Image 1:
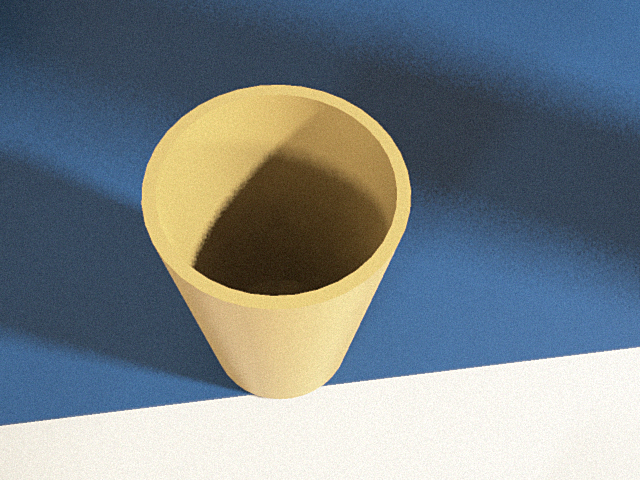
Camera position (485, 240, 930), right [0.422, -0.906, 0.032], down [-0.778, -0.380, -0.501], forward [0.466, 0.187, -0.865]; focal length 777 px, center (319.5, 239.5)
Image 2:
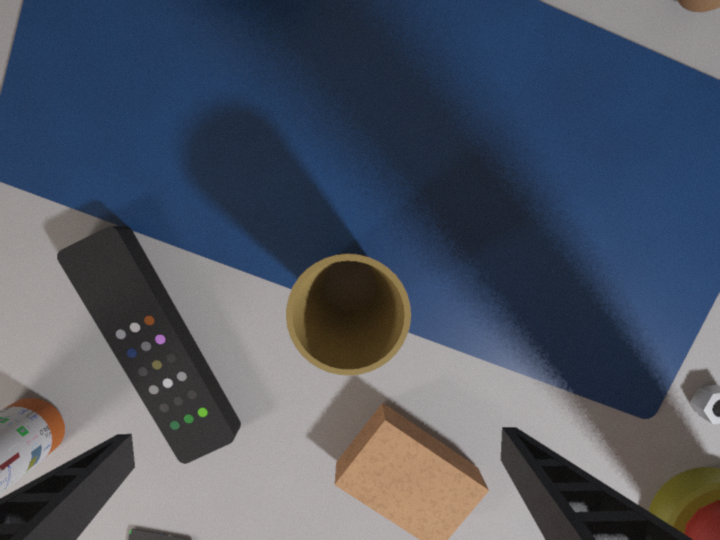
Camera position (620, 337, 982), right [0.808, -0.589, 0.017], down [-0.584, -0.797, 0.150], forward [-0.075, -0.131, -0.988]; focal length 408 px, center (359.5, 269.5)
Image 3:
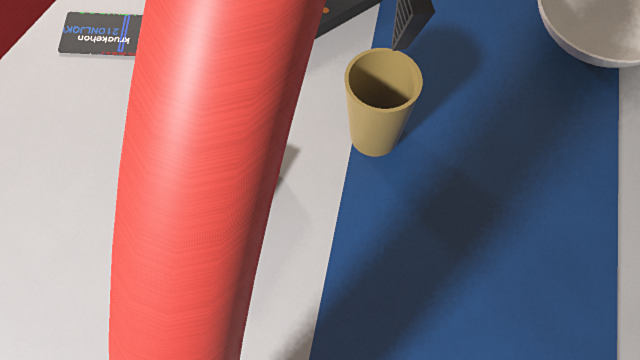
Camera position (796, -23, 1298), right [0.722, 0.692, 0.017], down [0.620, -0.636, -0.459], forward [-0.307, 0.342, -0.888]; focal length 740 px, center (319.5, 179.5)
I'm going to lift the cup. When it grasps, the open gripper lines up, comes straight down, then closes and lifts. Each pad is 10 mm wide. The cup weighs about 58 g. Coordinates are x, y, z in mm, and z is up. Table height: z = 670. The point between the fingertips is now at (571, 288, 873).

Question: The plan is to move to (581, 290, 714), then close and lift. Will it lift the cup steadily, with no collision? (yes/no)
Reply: yes

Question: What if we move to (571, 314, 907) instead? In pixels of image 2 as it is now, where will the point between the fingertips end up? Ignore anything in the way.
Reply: (224, 450)

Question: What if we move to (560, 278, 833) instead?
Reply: (321, 423)
